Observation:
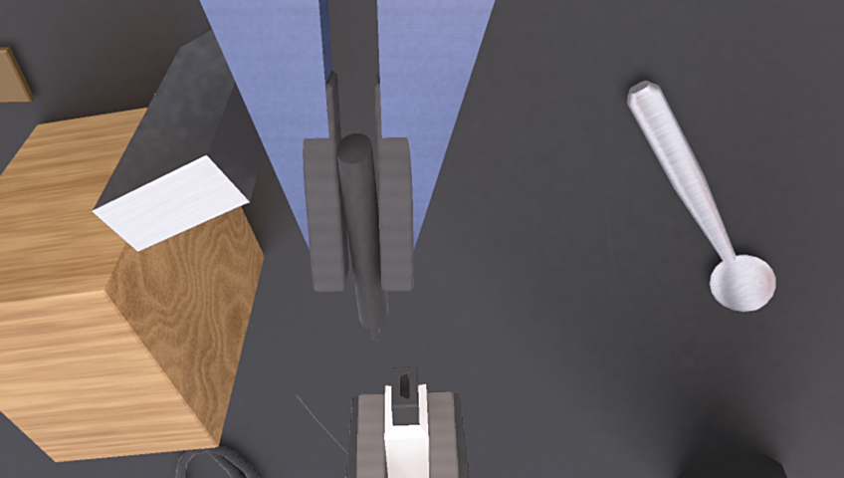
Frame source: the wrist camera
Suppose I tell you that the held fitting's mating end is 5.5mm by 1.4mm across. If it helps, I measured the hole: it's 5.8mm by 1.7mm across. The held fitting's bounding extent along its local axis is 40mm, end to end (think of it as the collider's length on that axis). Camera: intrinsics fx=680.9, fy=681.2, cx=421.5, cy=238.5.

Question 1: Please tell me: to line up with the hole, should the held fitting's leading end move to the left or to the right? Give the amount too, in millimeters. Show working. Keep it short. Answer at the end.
Leading end at (376, 332), hole at (404, 385)
Gap along the axis ≈ 7.0 mm
Pushed straight in, it lands at (378, 356)
Its miss has a component of 24.3 px to the left
Scale that way ≈ 5.31 px/mm
Offset = 24.3 / 5.31 = 4.6 mm
So: right, 4.6 mm
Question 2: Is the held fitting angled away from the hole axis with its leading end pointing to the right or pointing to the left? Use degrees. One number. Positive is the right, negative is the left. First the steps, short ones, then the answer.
Leading end at (376, 332)
30 mm back along its center line: (360, 200)
If it were straight, that would be at (364, 204)
The difference has a component of 4.0 px to the left
At about 6.36 px/mm, that's 4.0 / 6.36 = 0.6 mm
Its back end leans asin(0.6 / 30) = 1° that way, so its leading end points to the right
So: 1
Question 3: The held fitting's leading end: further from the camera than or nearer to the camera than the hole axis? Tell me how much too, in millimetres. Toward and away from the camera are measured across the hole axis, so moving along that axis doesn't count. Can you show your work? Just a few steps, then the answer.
Leading end at (376, 332), hole at (404, 385)
Gap along the axis ≈ 7.0 mm
Pushed straight in, it lands at (378, 356)
Its miss has a component of 31.2 px further from the camera
Scale that way ≈ 4.23 px/mm
Offset = 31.2 / 4.23 = 7.4 mm
So: further, 7.4 mm
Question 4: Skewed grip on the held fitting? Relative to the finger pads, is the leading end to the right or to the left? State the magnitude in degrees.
right, 2 degrees
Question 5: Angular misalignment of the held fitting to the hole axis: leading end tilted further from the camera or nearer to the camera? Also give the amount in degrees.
nearer, 2 degrees
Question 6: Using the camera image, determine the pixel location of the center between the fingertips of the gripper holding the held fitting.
(365, 279)
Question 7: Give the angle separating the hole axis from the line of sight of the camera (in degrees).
37 degrees
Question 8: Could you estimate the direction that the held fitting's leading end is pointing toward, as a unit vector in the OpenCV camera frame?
[0.04, 0.78, 0.63]
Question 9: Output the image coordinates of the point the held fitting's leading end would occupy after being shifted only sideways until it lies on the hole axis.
(403, 361)
